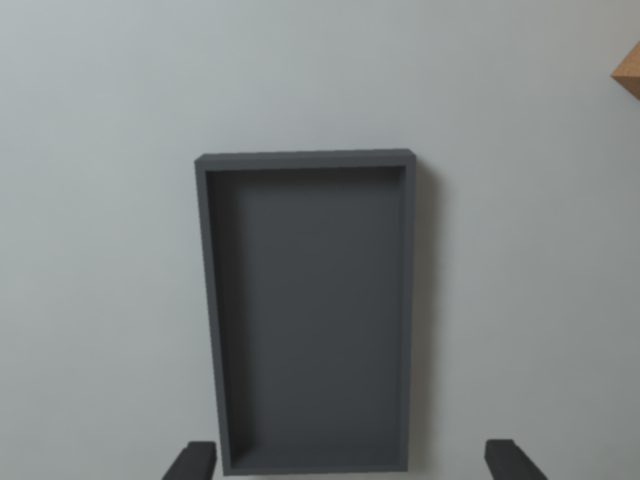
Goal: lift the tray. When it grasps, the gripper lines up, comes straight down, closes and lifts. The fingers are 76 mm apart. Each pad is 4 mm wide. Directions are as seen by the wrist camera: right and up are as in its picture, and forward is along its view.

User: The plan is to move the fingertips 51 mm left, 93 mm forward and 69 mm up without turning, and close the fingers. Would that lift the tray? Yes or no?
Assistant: No
